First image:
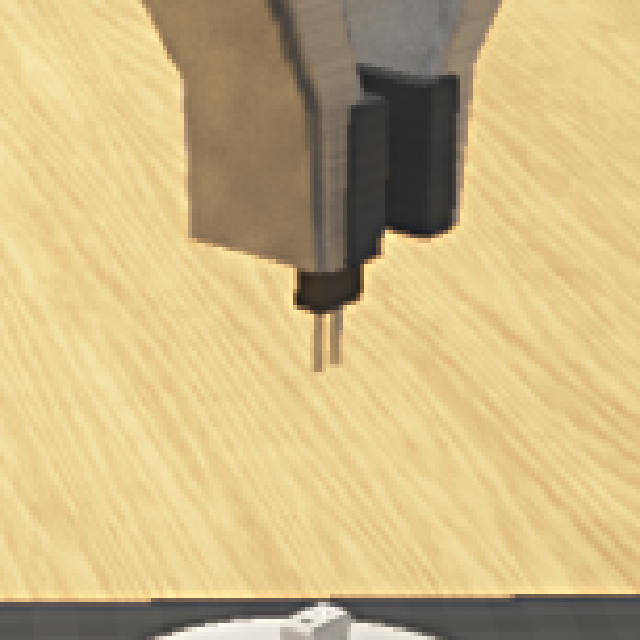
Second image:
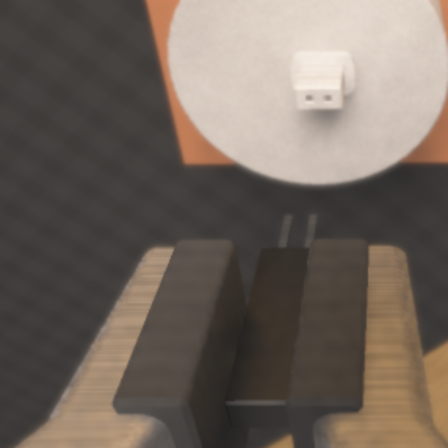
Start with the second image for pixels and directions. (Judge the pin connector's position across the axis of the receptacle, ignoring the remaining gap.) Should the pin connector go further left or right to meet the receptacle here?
left
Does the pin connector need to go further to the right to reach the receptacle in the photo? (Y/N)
N
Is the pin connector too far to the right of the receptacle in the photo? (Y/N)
Y
